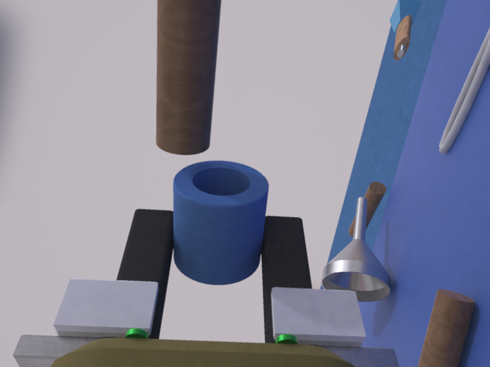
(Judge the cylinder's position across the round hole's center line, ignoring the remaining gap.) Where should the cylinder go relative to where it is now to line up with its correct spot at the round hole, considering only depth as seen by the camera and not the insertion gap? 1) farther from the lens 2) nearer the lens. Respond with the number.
2
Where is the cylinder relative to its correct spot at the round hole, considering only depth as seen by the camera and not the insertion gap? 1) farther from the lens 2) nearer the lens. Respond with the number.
1
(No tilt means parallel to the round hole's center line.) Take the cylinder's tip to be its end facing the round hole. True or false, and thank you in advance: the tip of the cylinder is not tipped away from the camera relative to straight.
False
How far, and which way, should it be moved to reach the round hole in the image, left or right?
12 mm right
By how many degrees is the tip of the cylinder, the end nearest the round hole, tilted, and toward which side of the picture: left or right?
2° to the left
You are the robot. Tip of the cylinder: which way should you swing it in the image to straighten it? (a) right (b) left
a
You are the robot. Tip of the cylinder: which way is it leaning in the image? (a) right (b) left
b
